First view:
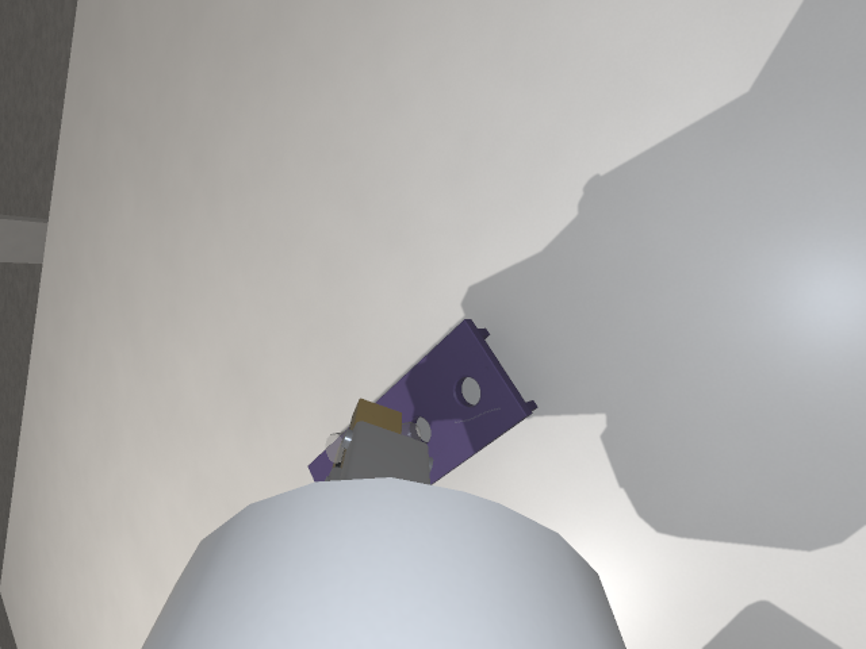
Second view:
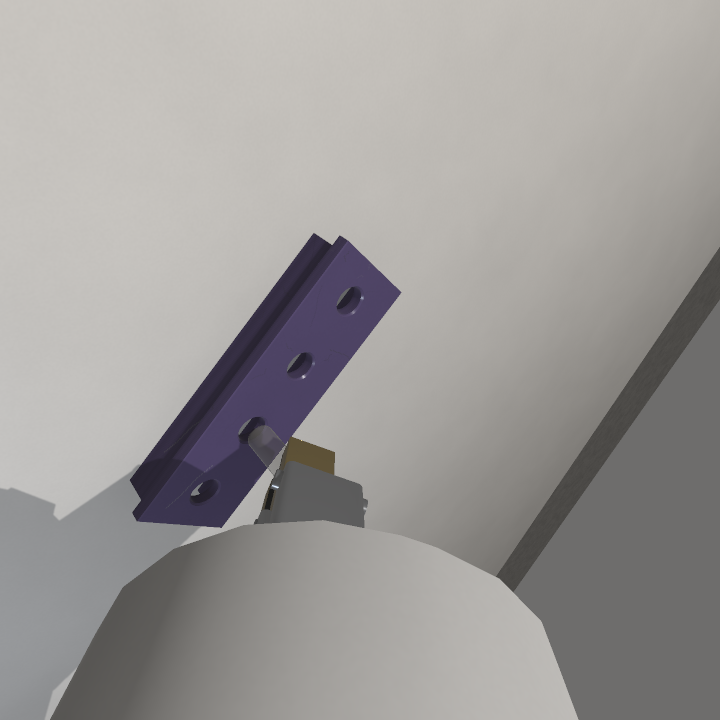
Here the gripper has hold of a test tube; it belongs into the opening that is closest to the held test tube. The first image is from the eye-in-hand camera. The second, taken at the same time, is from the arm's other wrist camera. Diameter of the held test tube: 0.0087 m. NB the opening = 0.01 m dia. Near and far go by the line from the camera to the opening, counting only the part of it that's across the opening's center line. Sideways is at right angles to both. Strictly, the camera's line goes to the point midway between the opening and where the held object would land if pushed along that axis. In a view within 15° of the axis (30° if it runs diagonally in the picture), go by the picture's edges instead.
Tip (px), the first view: [412, 434]
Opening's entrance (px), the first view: [418, 431]
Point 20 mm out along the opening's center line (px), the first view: [380, 443]
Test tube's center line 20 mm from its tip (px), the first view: [372, 441]
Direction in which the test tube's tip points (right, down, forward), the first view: [0.64, 0.05, 0.77]
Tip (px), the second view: [258, 434]
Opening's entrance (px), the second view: [252, 430]
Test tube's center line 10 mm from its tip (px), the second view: [275, 455]
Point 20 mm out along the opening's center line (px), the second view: [286, 469]
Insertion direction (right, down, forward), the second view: [-0.63, -0.53, 0.57]
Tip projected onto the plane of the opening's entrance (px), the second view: [253, 428]
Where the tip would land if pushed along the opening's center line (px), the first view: [418, 432]
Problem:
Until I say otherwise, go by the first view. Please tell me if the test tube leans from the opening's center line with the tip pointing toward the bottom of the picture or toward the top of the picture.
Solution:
Down
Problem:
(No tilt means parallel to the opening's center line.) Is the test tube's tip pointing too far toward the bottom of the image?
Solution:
Yes
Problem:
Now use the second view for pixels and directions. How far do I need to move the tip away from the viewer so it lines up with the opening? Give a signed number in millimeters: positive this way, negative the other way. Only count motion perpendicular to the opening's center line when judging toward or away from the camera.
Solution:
0.4
